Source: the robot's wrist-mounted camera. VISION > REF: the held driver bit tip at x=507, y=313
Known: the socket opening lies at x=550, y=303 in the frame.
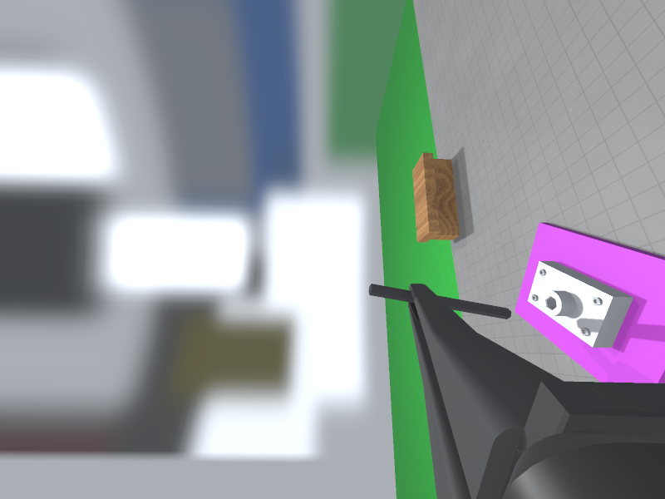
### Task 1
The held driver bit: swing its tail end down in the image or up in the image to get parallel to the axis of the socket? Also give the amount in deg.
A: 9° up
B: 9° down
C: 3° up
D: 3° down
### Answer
B

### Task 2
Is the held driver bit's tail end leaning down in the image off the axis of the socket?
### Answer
no

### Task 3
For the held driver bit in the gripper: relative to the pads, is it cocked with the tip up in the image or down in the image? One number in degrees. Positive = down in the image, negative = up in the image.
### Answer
+12

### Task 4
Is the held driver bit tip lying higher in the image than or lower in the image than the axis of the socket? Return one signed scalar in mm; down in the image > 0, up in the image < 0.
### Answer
+6.5

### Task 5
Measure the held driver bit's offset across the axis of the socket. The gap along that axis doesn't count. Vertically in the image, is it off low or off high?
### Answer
Low

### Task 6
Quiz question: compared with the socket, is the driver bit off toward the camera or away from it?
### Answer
Away from it

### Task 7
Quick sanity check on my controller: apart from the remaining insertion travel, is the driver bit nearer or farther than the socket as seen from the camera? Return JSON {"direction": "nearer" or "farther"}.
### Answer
{"direction": "farther"}

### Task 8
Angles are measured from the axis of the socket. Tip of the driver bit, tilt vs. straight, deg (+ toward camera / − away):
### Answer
-6°

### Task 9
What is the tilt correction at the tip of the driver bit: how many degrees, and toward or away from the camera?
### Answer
6° toward the camera
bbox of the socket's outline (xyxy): [546, 296, 555, 309]
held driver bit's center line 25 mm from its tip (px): x=468, y=306
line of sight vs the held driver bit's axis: 51°
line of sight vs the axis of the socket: 50°
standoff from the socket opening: 21.1 mm
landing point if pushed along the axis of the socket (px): x=543, y=314
